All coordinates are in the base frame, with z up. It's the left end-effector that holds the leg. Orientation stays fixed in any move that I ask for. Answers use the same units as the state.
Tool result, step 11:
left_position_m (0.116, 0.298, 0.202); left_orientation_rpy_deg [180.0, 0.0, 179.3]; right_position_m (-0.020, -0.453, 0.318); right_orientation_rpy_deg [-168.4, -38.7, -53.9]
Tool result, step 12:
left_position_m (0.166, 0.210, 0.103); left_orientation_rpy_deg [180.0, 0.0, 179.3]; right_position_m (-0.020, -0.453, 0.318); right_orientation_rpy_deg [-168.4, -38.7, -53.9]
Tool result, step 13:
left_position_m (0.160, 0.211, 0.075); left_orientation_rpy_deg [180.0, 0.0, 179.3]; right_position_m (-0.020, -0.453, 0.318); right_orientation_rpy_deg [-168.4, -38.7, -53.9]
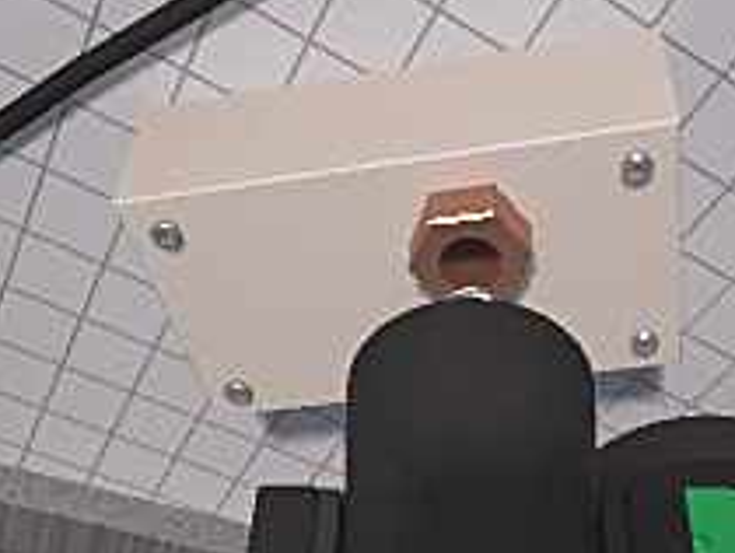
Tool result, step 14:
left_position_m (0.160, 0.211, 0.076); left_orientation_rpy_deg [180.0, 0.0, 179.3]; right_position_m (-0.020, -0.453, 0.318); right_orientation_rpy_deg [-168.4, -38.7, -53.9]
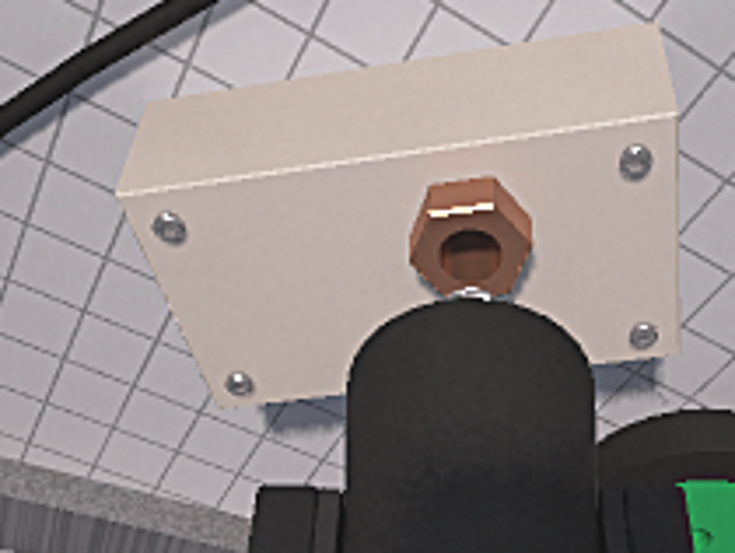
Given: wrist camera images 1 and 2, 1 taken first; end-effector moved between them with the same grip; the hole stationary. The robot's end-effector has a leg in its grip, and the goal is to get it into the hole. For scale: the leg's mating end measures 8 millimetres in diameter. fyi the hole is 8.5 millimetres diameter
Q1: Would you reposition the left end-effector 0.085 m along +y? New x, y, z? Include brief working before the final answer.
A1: Now at (0.160, 0.211, 0.076)
Move by (0.000, 0.085, 0.000)
x: 0.160 + 0.000 = 0.160
y: 0.211 + 0.085 = 0.296
z: 0.076 + 0.000 = 0.076
Final answer: (0.160, 0.296, 0.076)
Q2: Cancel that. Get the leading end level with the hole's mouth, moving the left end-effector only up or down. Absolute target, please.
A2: (0.160, 0.211, 0.065)
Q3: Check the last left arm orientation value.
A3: [180.0, 0.0, 179.3]
